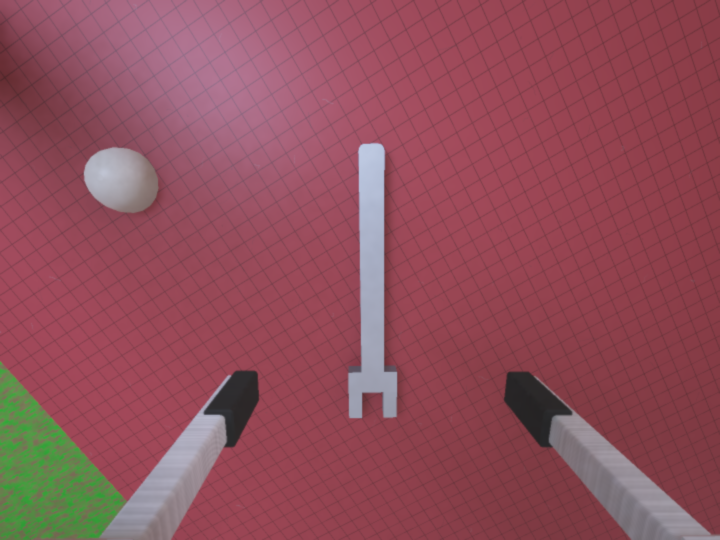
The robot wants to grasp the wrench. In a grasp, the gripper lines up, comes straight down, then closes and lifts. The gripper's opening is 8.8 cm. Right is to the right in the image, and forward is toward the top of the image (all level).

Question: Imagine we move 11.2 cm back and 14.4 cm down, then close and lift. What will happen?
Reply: It swings in the fingers, since they grip too far from its center of mass.

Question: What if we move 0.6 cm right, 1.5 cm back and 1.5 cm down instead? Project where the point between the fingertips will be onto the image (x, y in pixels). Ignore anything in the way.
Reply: (392, 398)

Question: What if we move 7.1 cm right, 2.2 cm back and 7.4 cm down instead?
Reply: (486, 349)
